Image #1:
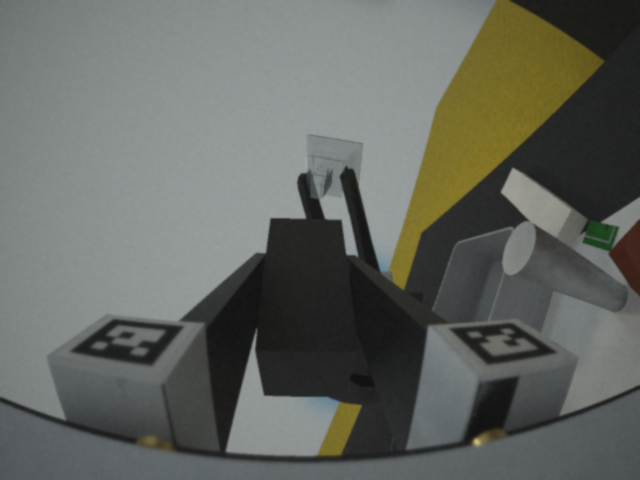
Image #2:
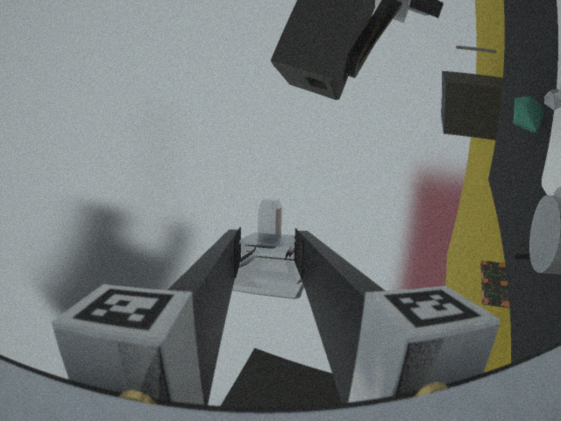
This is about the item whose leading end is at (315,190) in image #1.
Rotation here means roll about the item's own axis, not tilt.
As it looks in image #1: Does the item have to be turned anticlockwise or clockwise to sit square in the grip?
anticlockwise
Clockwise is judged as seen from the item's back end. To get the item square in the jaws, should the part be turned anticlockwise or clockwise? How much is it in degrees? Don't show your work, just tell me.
17.3° clockwise
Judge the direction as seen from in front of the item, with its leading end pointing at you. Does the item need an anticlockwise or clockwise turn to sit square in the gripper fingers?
anticlockwise
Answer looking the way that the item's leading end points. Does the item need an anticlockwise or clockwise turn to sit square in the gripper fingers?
clockwise
